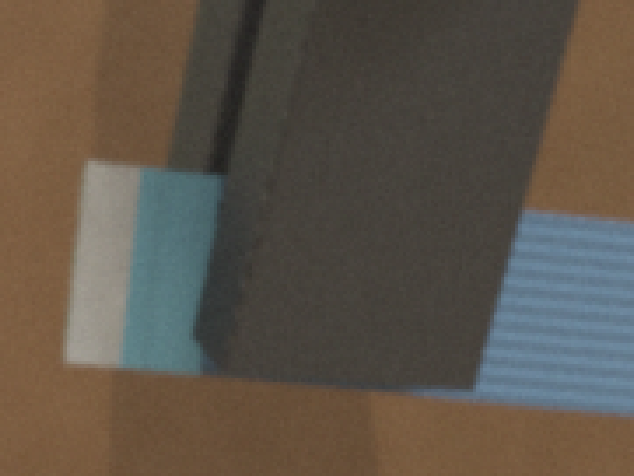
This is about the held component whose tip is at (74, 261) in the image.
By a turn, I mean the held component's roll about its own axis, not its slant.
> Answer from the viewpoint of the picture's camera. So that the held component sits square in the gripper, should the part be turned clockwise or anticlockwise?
clockwise
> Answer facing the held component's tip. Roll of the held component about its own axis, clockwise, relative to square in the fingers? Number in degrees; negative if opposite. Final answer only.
-19
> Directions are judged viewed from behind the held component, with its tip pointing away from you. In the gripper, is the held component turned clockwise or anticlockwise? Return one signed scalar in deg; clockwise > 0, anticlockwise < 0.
19
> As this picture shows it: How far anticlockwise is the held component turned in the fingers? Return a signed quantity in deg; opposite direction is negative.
19
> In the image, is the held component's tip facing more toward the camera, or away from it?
toward
